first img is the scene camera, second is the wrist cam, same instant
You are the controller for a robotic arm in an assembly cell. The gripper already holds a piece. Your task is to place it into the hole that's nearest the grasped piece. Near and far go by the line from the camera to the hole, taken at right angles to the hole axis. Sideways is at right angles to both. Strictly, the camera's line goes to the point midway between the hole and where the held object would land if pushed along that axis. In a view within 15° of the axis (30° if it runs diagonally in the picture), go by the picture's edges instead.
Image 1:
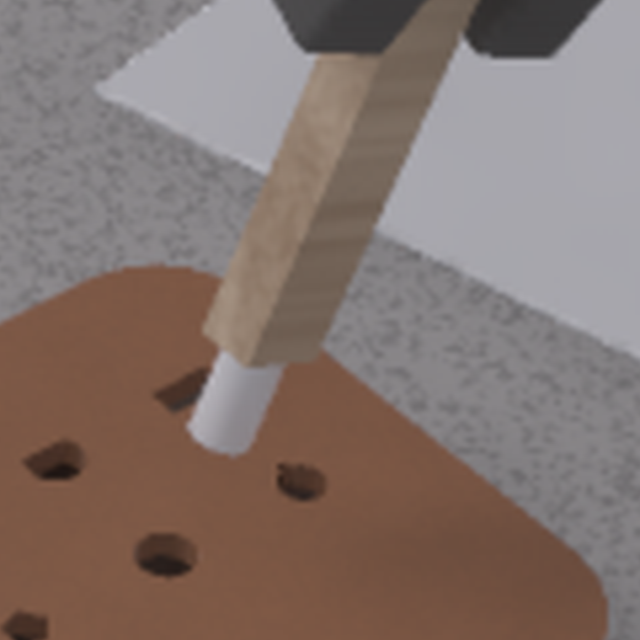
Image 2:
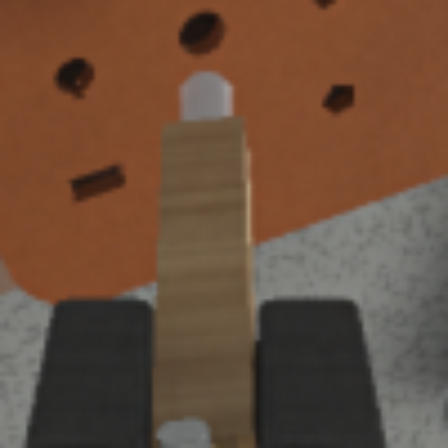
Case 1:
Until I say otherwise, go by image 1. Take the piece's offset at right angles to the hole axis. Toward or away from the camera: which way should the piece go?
Toward the camera
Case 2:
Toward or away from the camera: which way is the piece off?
Away from the camera
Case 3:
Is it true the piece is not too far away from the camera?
No
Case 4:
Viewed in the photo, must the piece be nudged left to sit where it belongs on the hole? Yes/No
Yes
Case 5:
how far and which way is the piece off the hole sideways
3.0 mm right
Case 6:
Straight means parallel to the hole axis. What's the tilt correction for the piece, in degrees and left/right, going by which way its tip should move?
15° right
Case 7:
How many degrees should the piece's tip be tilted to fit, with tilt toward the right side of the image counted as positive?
15°
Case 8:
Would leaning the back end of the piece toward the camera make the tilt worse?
No
